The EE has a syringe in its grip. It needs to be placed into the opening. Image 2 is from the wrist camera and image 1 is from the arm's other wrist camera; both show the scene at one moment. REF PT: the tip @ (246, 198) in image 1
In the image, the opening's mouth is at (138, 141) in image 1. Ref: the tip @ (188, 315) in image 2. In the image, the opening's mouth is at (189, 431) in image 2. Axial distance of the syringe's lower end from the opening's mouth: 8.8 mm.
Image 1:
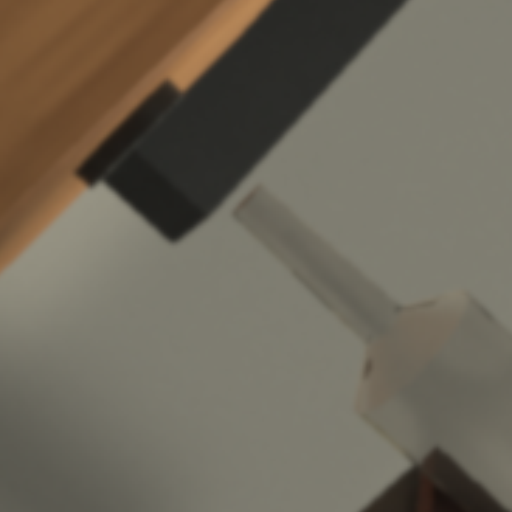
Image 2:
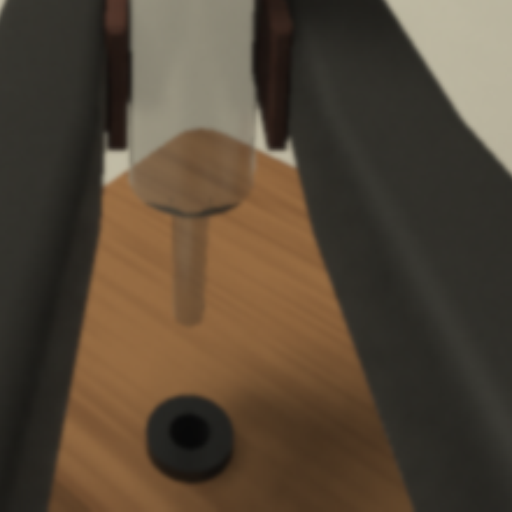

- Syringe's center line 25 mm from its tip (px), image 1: (471, 406)
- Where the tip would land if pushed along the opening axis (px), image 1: (161, 120)
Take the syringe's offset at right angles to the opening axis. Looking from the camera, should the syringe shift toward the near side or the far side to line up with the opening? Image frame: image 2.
Near side
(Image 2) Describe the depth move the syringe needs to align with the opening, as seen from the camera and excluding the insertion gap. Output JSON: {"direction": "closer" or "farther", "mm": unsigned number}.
{"direction": "closer", "mm": 7}
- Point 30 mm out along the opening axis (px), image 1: (436, 413)
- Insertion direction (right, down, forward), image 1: [-0.70, -0.68, -0.21]
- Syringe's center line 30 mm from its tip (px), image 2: (192, 75)
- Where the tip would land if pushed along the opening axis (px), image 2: (187, 378)
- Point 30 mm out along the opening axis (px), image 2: (194, 192)
